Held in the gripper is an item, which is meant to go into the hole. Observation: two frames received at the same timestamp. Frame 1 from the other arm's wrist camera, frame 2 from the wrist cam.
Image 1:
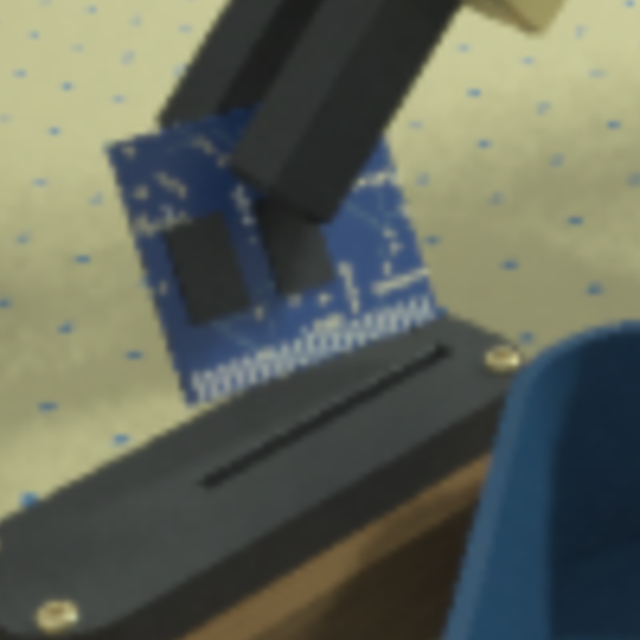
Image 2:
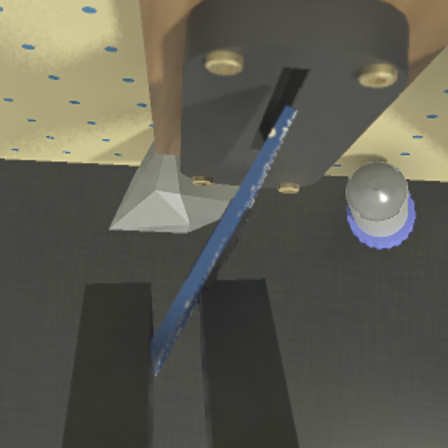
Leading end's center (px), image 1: (319, 361)
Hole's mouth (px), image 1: (330, 413)
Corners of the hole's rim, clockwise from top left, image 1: (194, 479), (439, 343), (455, 351), (209, 489)
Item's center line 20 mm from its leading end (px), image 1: (276, 222)
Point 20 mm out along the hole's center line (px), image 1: (307, 287)
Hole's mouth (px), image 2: (274, 117)
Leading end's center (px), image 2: (266, 163)
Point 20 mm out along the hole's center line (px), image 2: (267, 238)
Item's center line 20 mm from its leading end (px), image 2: (206, 269)
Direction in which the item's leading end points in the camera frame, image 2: [0.49, -0.82, 0.30]
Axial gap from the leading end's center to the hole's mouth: 7.9 mm
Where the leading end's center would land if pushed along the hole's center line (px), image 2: (269, 116)
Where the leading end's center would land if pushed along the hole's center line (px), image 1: (328, 410)
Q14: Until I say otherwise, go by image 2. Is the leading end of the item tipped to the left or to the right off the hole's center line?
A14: Right
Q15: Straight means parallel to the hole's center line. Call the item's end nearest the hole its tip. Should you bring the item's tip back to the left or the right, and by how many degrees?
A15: The left, 24°
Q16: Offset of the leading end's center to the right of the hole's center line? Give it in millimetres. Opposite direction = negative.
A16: -0.8
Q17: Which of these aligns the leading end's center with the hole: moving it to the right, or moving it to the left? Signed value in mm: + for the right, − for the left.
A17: 0.8
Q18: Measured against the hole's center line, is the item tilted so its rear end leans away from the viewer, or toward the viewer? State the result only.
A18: Toward
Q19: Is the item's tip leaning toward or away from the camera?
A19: It's leaning away from the camera.
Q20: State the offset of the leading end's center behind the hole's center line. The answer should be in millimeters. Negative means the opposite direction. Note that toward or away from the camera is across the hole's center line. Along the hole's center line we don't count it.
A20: -0.4
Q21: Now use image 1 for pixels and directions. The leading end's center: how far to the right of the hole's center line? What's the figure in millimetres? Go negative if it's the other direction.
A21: -0.2
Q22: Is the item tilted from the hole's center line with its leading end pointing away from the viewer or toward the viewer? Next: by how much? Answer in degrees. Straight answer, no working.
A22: 25° toward
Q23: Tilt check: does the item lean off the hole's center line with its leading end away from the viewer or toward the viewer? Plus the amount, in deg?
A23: 25° toward
